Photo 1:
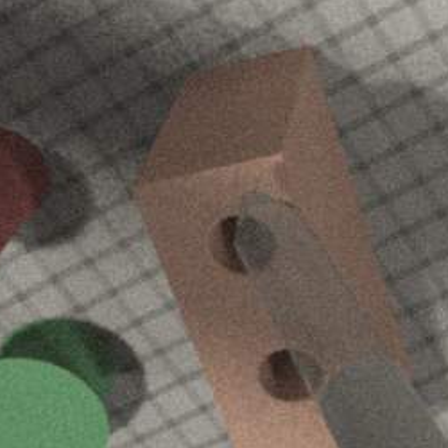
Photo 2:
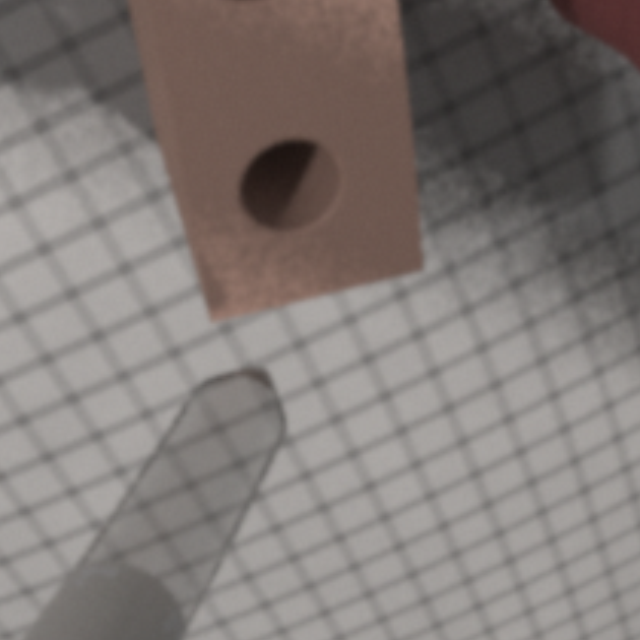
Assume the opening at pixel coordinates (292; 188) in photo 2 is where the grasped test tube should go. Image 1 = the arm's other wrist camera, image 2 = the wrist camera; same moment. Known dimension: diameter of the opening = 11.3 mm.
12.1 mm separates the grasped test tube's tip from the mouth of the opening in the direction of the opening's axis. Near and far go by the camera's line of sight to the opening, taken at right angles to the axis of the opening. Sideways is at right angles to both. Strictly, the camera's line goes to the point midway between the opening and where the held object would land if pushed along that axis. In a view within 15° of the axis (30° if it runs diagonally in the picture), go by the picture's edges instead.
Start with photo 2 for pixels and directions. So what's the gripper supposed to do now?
Tilt the grasped test tube's tail end 21 deg right and 17 deg away from the camera, pivoting on its leading end. Move the grasped test tube 11 mm right and 13 mm toward the camera. Then guide it straight in.
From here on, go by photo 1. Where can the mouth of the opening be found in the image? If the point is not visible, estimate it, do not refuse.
[241, 246]
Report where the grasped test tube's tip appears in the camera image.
[249, 196]
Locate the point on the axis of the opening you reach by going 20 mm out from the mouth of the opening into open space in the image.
[219, 321]
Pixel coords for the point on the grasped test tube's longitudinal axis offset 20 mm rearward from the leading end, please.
[296, 277]
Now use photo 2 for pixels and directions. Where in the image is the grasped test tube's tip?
[259, 377]
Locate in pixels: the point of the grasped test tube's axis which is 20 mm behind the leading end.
[204, 474]
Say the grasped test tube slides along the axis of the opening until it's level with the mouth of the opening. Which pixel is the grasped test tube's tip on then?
[239, 315]
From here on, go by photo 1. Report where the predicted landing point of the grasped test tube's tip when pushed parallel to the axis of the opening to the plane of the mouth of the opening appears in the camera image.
[261, 158]
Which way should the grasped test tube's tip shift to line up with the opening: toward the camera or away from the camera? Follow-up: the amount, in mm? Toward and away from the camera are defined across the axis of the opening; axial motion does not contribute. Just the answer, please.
Away, 17 mm
